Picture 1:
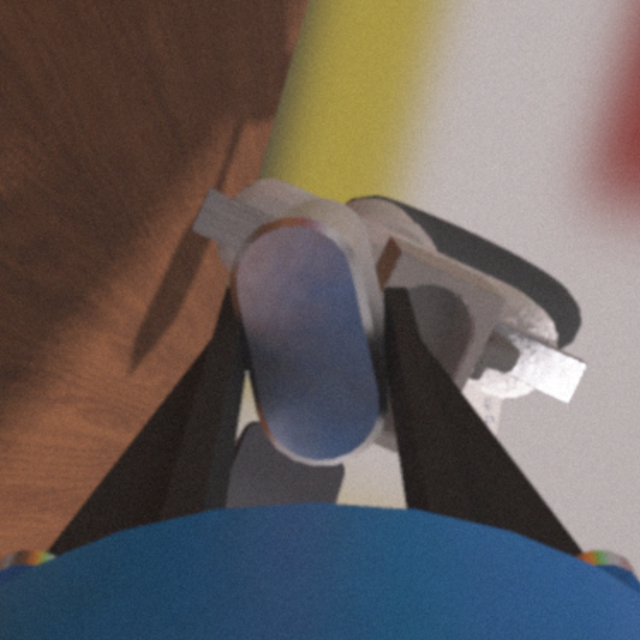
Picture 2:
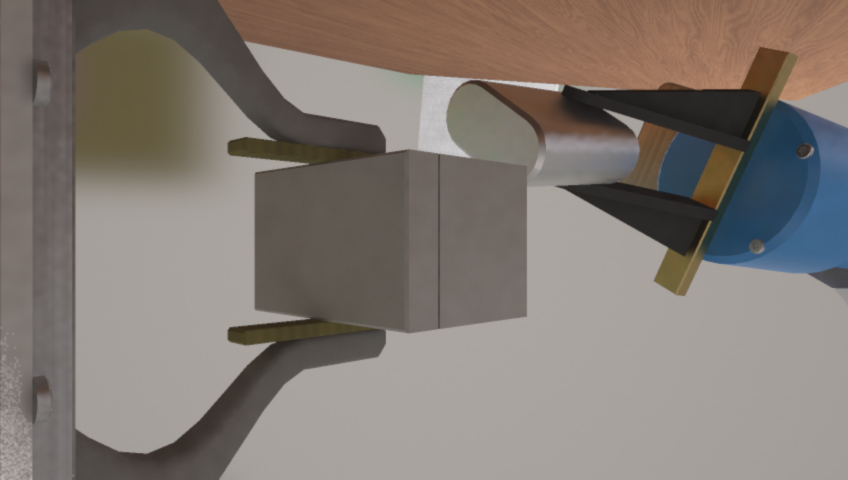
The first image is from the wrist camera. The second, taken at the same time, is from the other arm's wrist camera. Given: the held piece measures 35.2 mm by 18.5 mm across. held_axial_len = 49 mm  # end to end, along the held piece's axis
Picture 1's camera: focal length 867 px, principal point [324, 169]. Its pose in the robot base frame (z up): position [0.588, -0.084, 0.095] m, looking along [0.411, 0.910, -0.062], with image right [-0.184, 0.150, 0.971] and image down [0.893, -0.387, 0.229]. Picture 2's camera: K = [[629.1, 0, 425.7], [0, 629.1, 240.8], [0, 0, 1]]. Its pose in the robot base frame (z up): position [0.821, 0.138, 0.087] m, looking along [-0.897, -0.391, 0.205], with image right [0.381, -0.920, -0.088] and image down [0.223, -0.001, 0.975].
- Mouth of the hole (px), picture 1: [413, 360]
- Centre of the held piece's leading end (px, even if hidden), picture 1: [330, 287]
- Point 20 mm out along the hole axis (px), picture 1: [424, 385]
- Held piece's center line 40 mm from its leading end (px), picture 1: [313, 329]
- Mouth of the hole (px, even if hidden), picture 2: [440, 241]
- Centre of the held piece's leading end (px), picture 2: [489, 132]
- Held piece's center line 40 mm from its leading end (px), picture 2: [575, 136]
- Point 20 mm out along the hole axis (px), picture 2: [501, 241]
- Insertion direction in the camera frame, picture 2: [-0.71, 0.00, -0.71]
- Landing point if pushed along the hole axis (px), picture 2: [399, 114]
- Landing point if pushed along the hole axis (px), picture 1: [328, 262]
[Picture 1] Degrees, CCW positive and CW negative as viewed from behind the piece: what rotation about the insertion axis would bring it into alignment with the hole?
-37°
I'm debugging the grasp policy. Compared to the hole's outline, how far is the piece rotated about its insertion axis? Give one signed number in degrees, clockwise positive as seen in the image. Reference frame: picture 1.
-37°
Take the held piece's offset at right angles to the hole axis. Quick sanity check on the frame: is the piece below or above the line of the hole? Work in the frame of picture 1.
Above
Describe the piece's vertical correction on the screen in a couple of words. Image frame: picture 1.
Move it down
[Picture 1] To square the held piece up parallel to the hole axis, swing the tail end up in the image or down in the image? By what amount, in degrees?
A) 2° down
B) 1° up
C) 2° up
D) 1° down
A
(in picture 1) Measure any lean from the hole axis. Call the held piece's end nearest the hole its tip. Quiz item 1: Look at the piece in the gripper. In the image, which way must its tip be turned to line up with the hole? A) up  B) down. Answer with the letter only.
A
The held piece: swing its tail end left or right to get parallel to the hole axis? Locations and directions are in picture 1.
Right
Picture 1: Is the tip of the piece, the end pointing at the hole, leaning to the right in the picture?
Yes
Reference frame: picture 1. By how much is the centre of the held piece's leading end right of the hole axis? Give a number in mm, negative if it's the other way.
-20
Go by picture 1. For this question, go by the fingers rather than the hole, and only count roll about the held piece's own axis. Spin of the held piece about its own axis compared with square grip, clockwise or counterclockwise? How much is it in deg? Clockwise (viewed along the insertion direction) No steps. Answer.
Counterclockwise, 13°
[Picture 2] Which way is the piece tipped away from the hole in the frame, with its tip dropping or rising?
dropping
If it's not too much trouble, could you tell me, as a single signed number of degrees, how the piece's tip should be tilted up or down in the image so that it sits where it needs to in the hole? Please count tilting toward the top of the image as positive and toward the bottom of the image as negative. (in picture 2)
+5°
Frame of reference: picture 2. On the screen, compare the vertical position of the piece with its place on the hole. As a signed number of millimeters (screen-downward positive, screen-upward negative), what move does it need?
+26 mm
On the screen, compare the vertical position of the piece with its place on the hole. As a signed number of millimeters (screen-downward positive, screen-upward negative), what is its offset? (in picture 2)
-26 mm
